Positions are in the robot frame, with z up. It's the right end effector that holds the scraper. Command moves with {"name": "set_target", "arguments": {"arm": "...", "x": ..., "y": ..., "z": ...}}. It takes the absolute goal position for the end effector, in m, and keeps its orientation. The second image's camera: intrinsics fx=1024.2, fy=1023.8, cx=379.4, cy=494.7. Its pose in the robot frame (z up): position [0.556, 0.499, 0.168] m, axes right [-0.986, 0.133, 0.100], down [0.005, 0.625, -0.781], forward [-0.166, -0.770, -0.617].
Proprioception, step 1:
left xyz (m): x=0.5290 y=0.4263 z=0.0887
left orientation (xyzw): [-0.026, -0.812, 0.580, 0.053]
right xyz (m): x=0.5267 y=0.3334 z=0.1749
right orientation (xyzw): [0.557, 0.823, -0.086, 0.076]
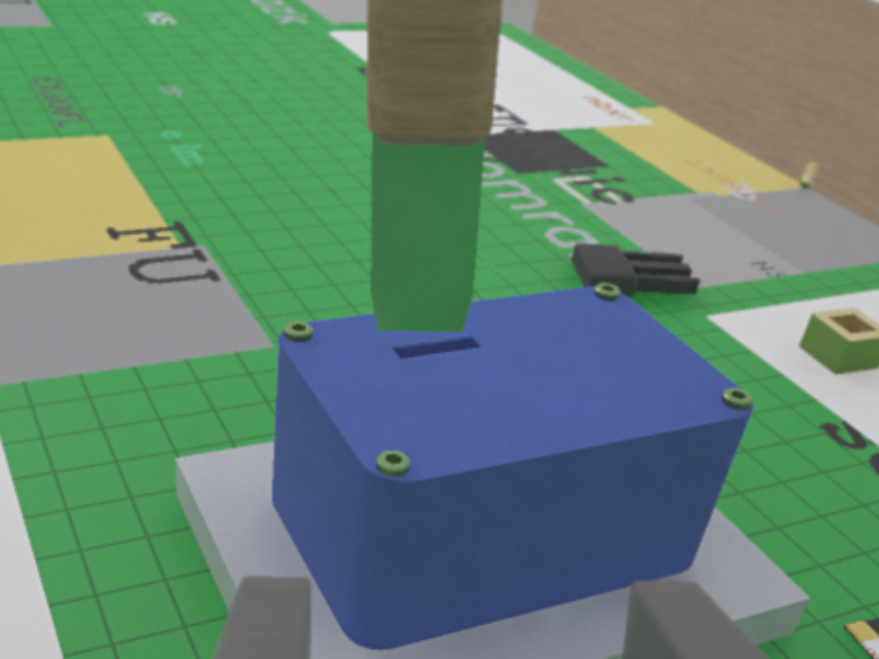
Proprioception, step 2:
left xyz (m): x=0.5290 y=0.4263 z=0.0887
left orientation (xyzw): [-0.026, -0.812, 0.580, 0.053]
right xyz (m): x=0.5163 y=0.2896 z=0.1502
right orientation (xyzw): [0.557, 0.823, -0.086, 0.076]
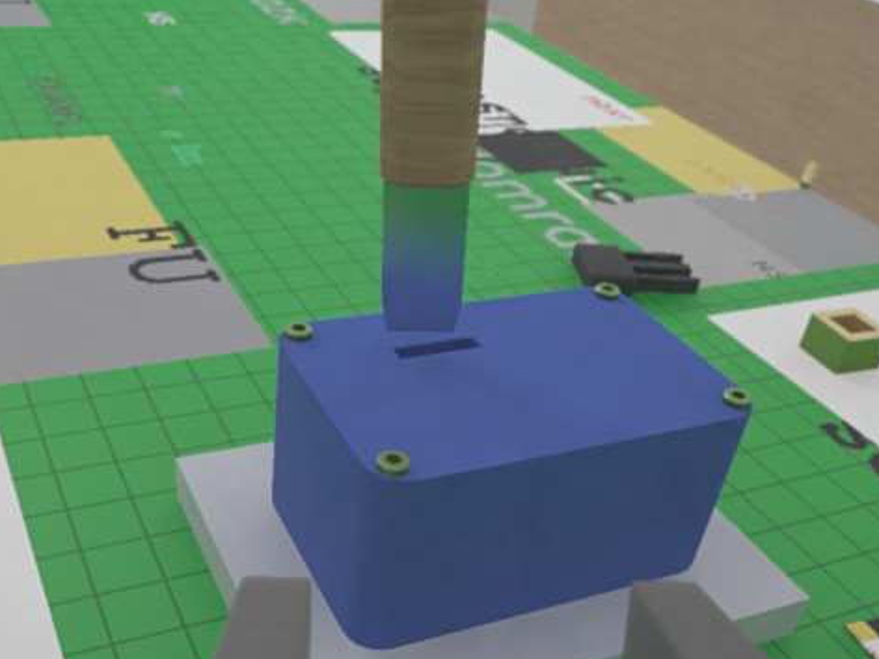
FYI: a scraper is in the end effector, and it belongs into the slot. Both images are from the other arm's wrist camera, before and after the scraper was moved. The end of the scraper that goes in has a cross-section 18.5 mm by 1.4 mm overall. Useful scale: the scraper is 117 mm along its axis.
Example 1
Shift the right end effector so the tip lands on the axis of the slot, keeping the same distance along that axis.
{"name": "set_target", "arguments": {"arm": "right", "x": 0.5115, "y": 0.2899, "z": 0.1502}}

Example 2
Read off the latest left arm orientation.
[-0.026, -0.812, 0.580, 0.053]

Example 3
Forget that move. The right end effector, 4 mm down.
{"name": "set_target", "arguments": {"arm": "right", "x": 0.5163, "y": 0.2896, "z": 0.1462}}
